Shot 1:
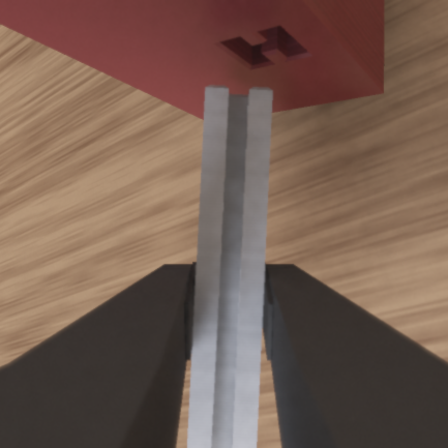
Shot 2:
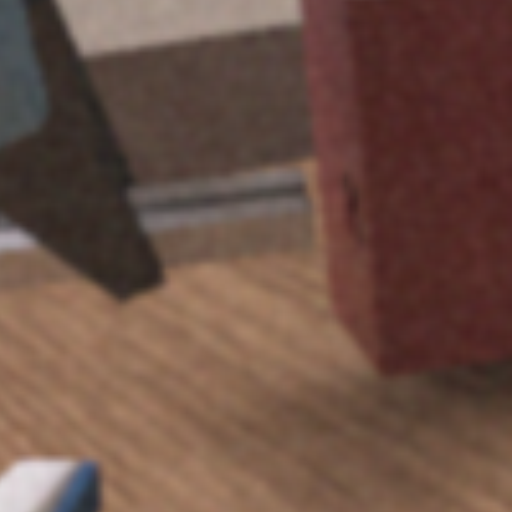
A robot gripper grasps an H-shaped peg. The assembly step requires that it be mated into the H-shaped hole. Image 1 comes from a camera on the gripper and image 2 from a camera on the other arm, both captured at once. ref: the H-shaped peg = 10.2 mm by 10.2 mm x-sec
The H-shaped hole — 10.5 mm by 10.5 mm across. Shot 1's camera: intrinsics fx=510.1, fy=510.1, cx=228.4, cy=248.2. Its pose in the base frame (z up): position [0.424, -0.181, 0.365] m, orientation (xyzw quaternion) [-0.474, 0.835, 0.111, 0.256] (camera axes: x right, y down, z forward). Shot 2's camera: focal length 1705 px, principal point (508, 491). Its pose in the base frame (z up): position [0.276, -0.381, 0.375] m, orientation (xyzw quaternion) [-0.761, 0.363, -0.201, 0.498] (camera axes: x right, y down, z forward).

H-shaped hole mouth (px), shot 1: (264, 49)
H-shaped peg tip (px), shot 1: (238, 96)
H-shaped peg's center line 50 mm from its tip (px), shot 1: (223, 409)
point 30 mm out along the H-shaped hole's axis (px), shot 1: (261, 240)
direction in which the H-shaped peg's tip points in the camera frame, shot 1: [0.05, -1.00, 0.04]
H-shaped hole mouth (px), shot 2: (352, 209)
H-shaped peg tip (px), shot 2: (309, 208)
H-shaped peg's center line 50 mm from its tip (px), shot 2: (17, 245)
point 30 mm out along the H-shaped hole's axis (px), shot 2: (180, 233)
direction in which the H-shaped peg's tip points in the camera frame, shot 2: [0.96, -0.16, 0.23]
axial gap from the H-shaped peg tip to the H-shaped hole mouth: 6.6 mm
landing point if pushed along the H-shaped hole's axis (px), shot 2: (346, 203)
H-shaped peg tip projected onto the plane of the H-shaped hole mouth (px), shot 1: (239, 56)

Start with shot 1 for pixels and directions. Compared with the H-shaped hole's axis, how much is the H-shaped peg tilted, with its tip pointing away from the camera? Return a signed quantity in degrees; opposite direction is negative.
-1

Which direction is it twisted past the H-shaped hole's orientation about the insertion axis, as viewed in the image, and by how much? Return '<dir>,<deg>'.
clockwise,32

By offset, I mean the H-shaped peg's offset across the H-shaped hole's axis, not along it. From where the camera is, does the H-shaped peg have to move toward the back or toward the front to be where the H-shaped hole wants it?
front

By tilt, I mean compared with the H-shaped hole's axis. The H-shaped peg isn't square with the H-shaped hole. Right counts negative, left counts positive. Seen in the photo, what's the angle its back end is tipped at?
2°

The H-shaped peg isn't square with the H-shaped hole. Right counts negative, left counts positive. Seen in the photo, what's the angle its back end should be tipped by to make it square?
-2°

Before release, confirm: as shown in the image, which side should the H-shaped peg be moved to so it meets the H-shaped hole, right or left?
Right

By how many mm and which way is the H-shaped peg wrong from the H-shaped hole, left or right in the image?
3.9 mm left

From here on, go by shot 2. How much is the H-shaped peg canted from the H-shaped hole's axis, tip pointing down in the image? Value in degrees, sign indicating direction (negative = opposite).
+1

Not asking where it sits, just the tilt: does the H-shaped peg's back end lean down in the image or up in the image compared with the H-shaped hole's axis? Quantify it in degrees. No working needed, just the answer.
up, 1°

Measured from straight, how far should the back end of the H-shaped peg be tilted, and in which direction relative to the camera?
2°, toward the camera

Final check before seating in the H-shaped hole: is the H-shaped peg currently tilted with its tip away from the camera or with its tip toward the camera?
It is tilted with its tip 2° toward the camera.
